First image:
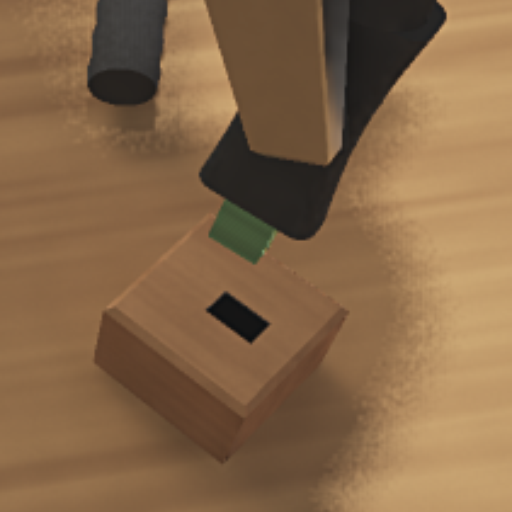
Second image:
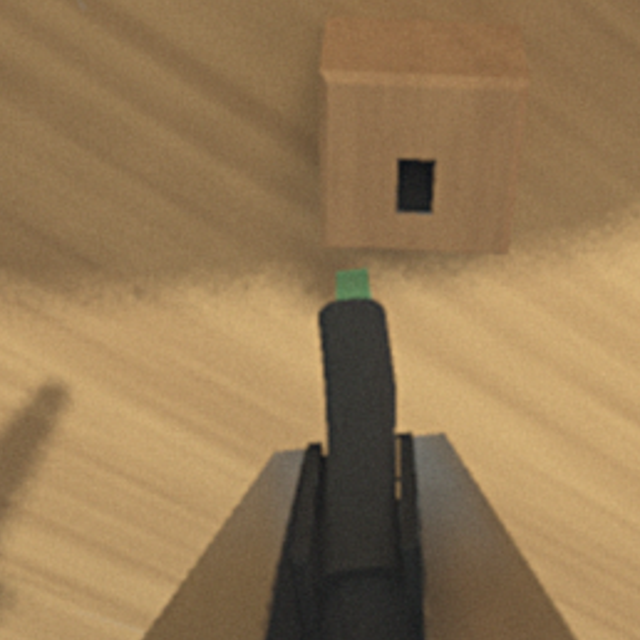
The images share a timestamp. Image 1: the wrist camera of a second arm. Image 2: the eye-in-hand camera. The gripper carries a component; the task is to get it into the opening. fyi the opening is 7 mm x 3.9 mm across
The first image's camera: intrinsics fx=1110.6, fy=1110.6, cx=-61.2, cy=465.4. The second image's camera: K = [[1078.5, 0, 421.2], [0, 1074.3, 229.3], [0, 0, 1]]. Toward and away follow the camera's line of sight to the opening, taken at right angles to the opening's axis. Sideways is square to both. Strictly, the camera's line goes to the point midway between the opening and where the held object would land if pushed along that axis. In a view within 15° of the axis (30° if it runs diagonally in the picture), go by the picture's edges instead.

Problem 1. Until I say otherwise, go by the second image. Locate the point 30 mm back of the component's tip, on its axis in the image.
(367, 573)
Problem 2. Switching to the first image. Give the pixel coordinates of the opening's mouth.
(238, 317)
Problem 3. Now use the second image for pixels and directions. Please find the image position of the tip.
(355, 292)
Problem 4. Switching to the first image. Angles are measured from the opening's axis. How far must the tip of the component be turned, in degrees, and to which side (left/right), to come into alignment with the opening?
5 degrees, right
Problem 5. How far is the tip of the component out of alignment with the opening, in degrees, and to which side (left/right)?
5 degrees, left
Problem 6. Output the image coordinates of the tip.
(237, 242)
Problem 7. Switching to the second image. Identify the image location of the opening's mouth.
(415, 186)
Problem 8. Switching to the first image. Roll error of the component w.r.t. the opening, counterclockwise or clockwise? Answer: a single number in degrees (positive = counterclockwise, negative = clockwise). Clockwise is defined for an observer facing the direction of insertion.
8
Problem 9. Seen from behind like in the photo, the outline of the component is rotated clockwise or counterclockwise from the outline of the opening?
counterclockwise
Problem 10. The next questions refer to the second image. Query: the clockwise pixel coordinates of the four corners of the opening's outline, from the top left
(398, 159), (434, 160), (431, 213), (396, 212)
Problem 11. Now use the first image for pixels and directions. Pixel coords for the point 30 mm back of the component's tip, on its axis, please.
(347, 27)
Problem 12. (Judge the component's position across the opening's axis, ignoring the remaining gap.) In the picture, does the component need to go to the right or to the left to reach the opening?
It needs to go to the right.
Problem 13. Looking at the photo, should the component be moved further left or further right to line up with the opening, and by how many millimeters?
Further right, 3.1 mm
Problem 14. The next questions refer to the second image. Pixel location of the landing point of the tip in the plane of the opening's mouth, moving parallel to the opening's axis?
(363, 176)
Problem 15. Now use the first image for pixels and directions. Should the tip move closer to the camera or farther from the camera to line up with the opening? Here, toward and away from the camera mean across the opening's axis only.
farther
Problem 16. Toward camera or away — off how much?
4.9 mm toward the camera.
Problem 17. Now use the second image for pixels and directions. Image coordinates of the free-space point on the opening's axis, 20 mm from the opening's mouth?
(415, 303)
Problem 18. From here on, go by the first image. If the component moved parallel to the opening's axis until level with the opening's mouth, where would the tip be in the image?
(203, 339)
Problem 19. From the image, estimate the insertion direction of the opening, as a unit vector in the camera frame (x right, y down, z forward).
[0.02, 0.43, 0.90]
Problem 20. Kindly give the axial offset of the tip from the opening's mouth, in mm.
20.0 mm
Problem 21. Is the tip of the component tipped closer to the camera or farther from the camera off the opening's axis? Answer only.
closer
